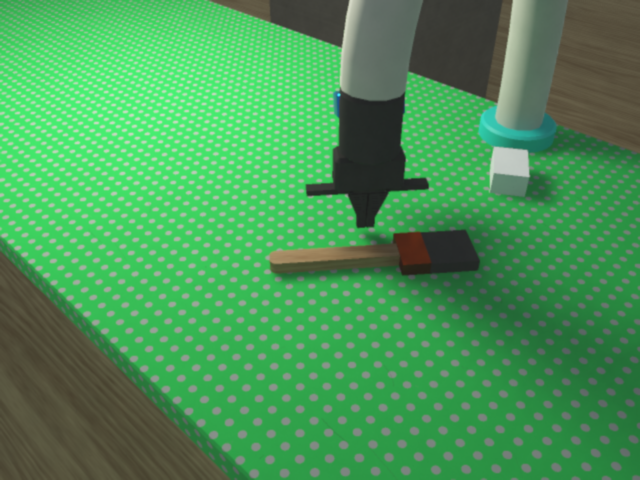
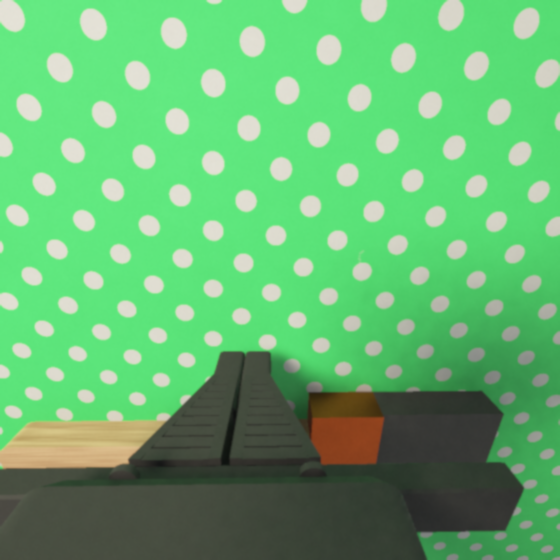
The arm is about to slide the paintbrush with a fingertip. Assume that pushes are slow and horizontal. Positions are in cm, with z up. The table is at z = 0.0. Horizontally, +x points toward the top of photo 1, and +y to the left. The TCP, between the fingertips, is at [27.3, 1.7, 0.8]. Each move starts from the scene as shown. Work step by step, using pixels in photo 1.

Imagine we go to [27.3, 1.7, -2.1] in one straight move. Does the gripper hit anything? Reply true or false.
Path of the gripper's tip: [365, 225] to [363, 248]
Height above the table: 0.8 cm to -2.1 cm
After 0.9 cm, a finger hits the table at [356, 230].
Answer: true

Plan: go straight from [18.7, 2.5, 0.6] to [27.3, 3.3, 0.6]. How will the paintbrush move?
Center of mass: [393, 254]
Path: [361, 286] to [348, 227]
Looking along the push, its line passes 3.6 cm left of the center of mass.
Pushing on the left turns it clockwise.
Answer: It slides, and turns clockwise by about 35° (seen from above).

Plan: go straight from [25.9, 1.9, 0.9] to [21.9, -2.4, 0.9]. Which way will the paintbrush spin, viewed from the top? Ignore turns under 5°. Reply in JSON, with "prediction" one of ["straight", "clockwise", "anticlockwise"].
Center of mass: [393, 254]
Path: [364, 233] to [413, 260]
Looking along the push, its line passes 0.2 cm left of the center of mass.
That leaves almost no lever to turn it.
Answer: {"prediction": "straight"}
